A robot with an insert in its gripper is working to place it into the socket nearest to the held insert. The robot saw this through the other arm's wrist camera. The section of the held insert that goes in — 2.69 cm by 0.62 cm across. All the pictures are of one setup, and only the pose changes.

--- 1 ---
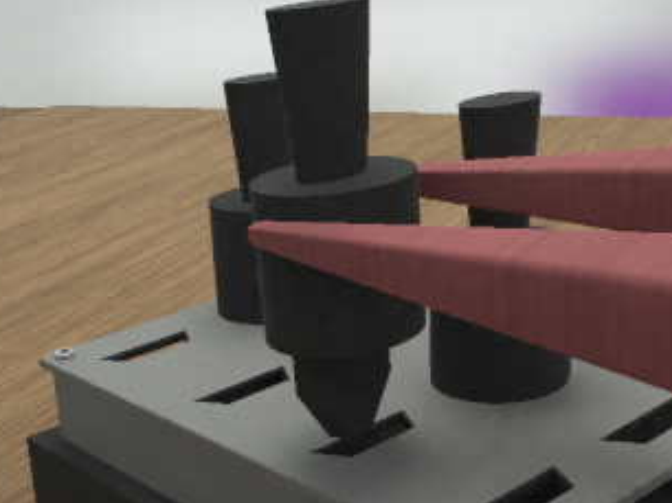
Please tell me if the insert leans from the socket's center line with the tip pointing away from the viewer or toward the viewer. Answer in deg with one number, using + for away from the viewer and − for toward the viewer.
0
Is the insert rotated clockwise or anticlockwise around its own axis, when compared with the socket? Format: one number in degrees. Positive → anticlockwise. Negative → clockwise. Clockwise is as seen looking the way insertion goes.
-3
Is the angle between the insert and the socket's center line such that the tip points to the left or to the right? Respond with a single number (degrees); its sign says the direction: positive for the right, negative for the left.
2

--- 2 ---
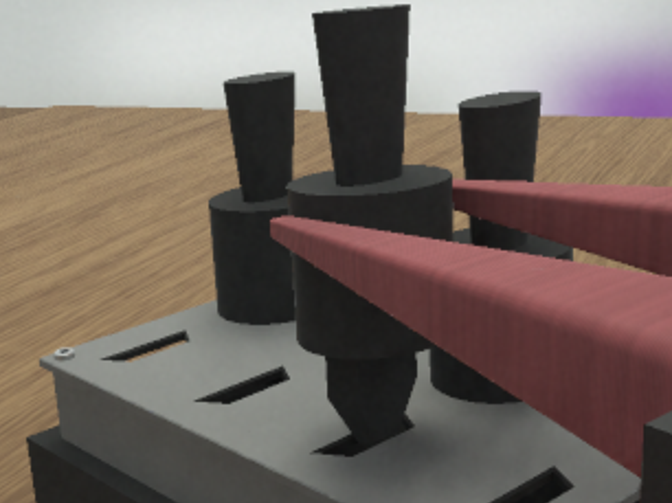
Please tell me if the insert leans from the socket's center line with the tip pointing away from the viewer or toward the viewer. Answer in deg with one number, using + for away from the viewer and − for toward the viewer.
-3
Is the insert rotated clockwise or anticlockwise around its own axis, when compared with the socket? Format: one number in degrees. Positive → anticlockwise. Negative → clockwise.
1
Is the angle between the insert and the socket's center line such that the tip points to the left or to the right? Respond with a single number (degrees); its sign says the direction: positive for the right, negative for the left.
1

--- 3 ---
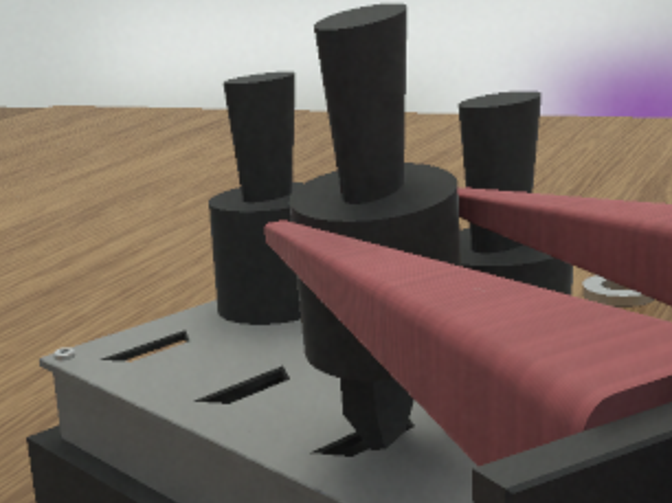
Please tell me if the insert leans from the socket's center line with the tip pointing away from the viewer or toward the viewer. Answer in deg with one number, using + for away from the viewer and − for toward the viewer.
5
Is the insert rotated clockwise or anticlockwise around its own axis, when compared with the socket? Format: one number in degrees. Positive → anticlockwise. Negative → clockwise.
12
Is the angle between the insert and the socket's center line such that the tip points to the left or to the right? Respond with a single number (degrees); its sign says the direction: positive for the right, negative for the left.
2

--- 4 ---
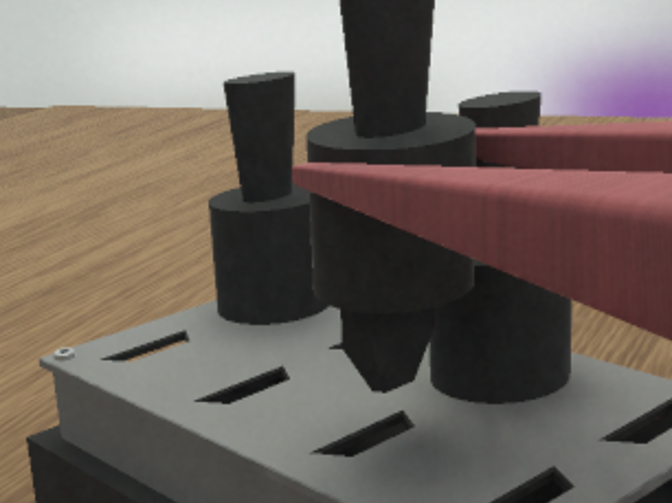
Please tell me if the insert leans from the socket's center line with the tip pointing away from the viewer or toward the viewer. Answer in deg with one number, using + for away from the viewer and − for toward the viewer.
2
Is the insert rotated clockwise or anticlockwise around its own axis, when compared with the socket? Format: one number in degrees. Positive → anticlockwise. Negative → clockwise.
-3
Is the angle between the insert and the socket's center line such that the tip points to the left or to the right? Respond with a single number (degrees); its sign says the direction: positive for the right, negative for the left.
0
